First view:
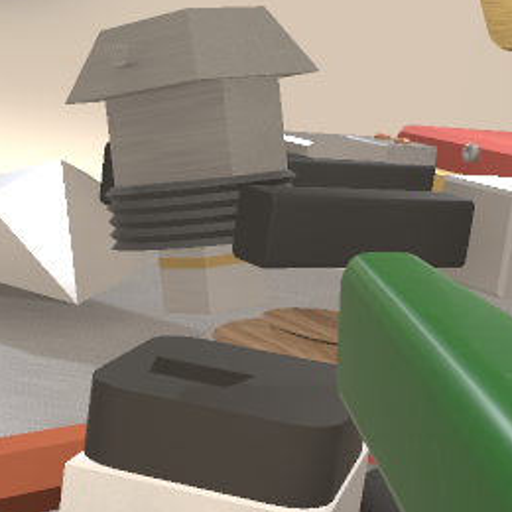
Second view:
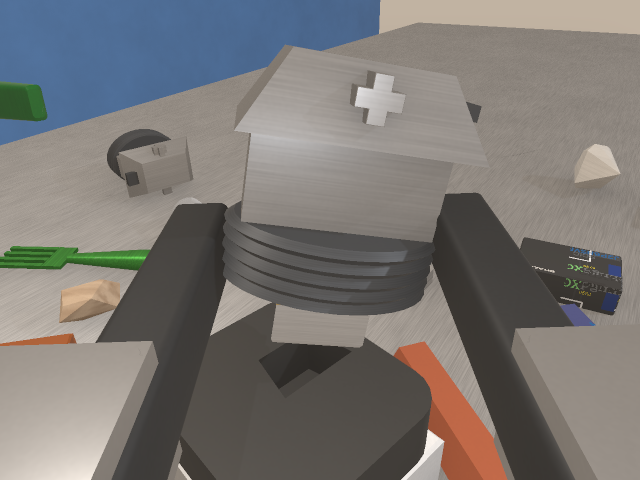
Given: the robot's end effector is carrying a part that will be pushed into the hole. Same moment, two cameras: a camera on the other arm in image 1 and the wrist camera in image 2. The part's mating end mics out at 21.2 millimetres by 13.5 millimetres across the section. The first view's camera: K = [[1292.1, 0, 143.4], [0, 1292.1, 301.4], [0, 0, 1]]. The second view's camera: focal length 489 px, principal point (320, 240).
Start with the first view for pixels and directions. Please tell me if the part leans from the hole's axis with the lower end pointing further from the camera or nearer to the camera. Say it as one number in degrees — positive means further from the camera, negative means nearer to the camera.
-4

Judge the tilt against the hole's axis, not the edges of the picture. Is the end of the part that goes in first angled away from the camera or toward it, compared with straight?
toward

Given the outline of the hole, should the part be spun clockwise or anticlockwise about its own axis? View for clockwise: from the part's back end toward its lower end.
anticlockwise

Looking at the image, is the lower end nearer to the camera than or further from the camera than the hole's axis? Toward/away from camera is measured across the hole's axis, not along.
further

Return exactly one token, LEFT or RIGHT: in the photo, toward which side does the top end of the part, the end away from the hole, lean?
LEFT

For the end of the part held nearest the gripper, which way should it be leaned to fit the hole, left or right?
right

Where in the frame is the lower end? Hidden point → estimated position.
(211, 308)

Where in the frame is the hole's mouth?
(196, 372)

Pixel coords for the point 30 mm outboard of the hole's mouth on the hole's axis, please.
(215, 234)

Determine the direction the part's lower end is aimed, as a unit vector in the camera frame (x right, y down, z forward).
[0.11, 0.99, 0.11]

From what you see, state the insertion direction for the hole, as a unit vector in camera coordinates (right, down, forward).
[-0.12, 0.97, 0.19]

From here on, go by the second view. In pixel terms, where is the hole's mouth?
(301, 358)

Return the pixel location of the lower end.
(313, 329)

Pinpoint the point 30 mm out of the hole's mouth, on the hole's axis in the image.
(295, 261)

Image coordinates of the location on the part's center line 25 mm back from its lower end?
(331, 232)

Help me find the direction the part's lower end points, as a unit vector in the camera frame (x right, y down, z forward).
[-0.17, 0.92, 0.36]

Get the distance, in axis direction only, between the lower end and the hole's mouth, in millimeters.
13

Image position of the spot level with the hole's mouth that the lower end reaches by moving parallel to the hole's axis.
(314, 369)

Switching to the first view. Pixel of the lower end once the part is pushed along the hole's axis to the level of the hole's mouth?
(203, 367)
